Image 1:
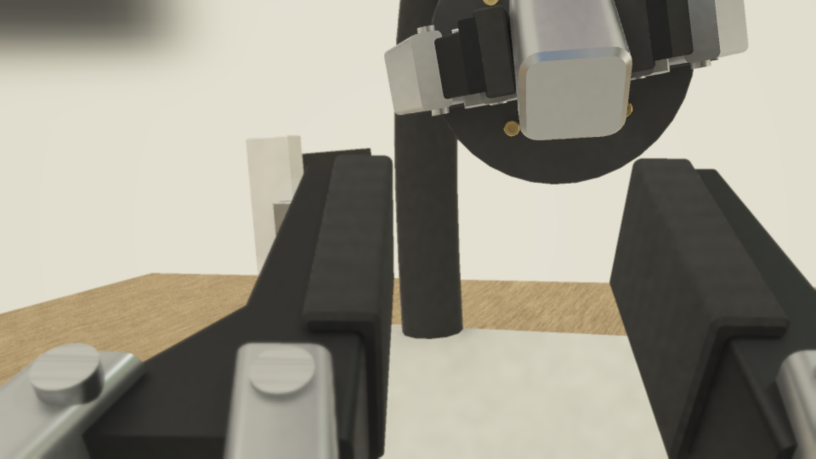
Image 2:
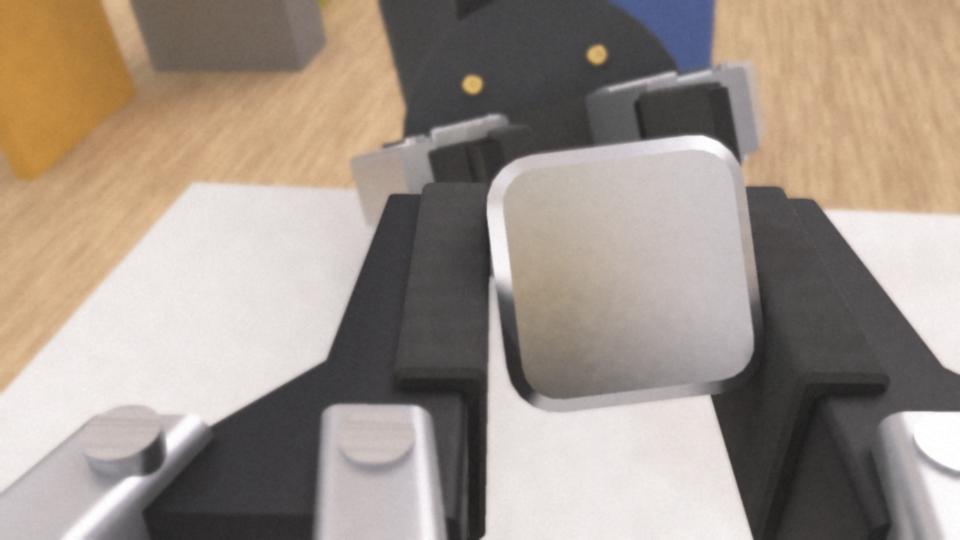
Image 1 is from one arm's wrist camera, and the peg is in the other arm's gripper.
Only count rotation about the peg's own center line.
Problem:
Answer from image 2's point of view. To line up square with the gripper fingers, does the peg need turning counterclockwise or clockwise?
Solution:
Clockwise

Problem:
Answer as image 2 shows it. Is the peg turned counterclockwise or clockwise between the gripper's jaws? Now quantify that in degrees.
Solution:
Counterclockwise, 8°

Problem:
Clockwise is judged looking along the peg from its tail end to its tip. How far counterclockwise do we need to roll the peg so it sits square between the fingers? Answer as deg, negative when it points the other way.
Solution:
-8

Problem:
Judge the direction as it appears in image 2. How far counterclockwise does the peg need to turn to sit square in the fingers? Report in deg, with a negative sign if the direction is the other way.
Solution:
-8
